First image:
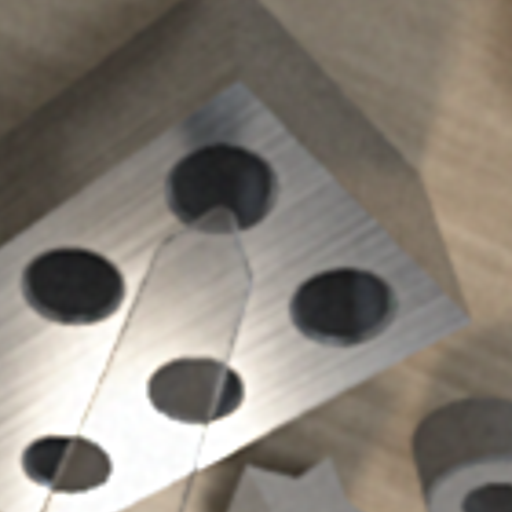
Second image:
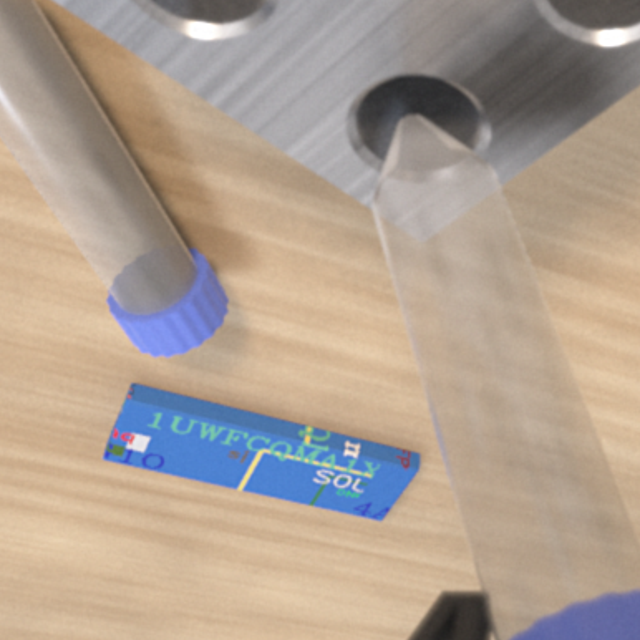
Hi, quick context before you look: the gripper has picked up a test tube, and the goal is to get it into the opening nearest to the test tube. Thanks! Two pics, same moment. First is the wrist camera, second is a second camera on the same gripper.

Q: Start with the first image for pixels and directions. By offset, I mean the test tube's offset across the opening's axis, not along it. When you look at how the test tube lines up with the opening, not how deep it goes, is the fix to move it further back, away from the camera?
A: No

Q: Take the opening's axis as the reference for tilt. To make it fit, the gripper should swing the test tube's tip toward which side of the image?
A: Left

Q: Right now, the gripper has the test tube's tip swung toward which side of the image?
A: Right
